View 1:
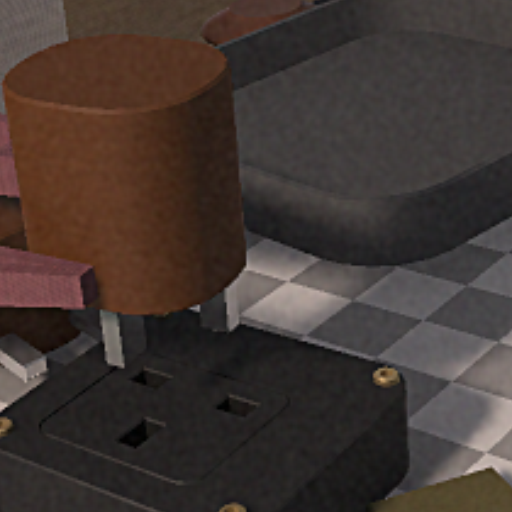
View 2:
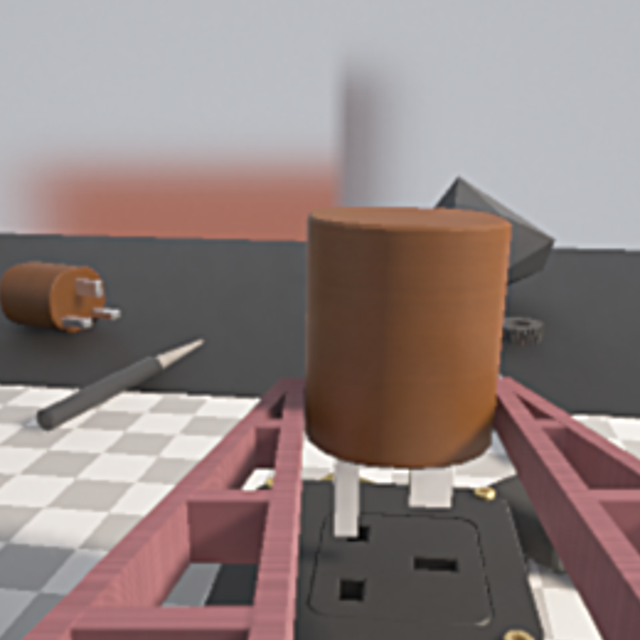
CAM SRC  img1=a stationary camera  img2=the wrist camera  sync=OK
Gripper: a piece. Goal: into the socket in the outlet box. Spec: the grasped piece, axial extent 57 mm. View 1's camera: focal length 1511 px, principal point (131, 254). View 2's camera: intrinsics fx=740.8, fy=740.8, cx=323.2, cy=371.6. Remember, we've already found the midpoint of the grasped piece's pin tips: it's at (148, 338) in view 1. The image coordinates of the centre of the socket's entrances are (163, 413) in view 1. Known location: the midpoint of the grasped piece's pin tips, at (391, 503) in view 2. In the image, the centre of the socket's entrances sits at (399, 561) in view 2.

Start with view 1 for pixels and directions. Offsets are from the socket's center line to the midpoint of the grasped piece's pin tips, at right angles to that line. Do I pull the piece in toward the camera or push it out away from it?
Pull it in toward the camera, 3.9 mm.
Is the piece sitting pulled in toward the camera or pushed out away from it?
Pushed out away from the camera, 3.9 mm.
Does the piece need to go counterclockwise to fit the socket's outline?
No
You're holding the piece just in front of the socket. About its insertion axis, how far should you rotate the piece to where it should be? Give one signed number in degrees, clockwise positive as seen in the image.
+6°
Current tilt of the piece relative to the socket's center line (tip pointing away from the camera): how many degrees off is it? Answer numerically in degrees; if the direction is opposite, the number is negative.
1
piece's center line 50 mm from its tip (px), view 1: (119, 104)
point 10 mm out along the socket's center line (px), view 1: (158, 370)
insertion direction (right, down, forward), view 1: [0.12, 0.89, 0.44]
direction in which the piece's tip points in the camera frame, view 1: [0.11, 0.88, 0.46]
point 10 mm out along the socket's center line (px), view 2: (401, 518)
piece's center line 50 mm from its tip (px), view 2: (403, 252)
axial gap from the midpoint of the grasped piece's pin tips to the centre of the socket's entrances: 15.2 mm
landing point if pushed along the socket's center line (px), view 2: (388, 569)
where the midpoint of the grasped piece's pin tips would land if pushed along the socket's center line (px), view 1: (156, 404)
